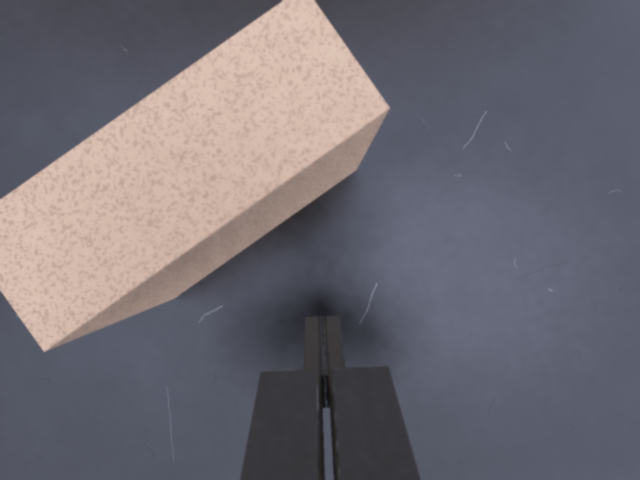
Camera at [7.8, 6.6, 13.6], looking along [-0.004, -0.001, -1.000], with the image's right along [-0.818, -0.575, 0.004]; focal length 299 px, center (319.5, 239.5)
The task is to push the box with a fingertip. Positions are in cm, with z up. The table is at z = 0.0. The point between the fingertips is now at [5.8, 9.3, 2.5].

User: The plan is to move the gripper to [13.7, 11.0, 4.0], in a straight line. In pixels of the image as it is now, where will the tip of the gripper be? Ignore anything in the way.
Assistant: [90, 246]

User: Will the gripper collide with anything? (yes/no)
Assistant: yes

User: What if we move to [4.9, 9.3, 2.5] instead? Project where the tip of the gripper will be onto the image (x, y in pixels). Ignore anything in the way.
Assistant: [342, 344]

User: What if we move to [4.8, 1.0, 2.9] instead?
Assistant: [480, 159]
